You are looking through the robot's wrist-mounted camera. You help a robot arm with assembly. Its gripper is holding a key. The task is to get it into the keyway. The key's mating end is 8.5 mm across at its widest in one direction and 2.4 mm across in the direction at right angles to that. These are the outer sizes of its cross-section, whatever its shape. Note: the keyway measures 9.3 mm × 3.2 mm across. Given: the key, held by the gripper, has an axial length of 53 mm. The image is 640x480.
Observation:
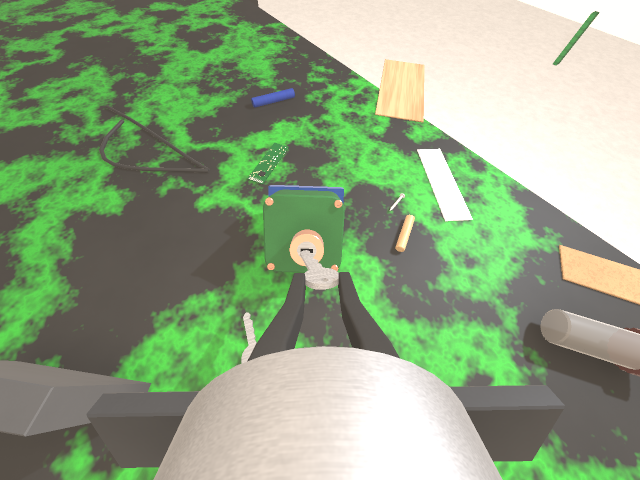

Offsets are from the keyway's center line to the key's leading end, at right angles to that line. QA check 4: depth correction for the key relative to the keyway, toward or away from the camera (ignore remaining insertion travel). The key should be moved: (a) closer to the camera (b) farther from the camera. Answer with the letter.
b
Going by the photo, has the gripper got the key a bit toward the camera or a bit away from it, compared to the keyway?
A bit toward the camera, 2.0 mm.
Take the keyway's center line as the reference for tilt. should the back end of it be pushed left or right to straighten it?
left
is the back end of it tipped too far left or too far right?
right
